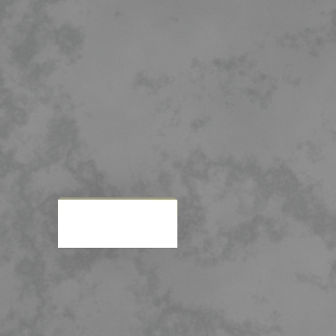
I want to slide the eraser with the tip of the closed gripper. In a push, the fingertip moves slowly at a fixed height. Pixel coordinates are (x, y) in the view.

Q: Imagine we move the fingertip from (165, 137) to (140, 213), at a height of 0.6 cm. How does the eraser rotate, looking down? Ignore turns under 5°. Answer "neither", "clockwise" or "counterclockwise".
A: clockwise
